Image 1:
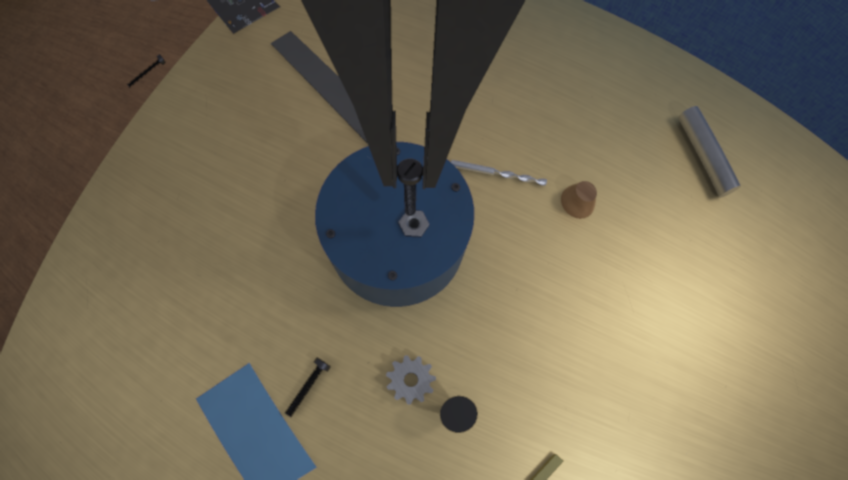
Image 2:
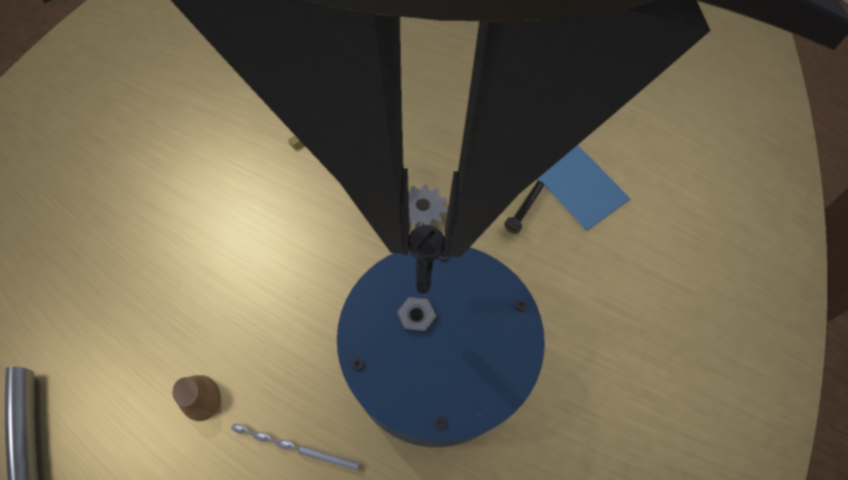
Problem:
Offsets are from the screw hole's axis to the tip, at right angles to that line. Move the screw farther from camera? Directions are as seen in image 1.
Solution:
Yes

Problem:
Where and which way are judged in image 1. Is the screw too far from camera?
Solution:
No

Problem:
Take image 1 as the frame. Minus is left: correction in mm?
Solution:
2.1 mm

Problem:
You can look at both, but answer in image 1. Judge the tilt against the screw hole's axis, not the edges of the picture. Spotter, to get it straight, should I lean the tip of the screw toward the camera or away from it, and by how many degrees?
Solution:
Away from the camera, 2.8°
